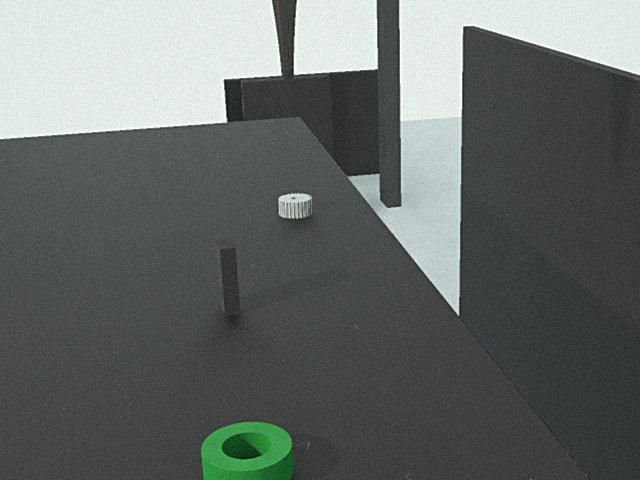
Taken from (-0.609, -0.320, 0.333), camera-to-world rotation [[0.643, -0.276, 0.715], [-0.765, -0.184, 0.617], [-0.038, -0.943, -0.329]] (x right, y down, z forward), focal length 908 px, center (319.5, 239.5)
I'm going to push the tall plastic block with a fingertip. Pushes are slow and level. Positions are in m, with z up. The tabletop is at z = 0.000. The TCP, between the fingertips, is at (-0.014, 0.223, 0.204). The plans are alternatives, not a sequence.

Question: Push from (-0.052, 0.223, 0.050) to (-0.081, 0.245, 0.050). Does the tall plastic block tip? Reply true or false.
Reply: true

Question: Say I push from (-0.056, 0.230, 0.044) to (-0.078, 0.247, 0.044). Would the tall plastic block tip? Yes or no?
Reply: Yes
